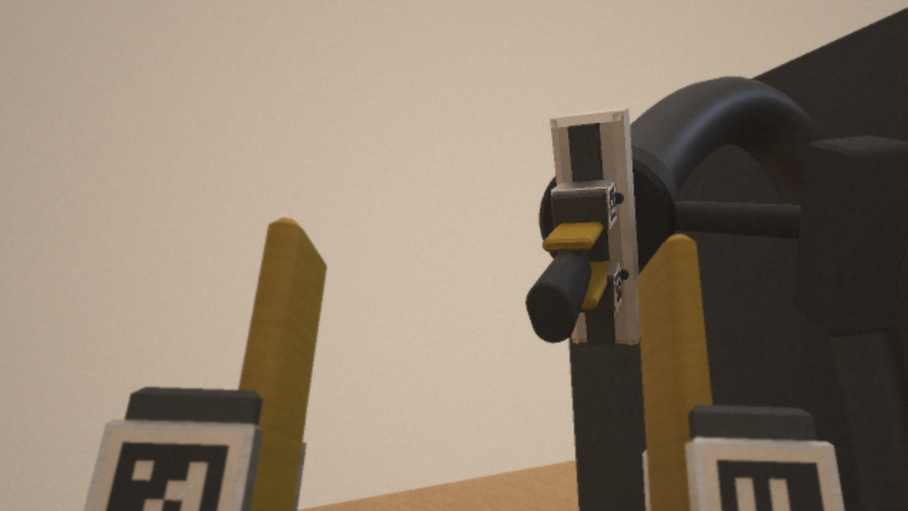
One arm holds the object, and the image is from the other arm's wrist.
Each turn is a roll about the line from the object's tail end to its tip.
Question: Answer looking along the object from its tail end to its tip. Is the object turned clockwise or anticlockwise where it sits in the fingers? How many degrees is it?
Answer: 12.8 degrees clockwise
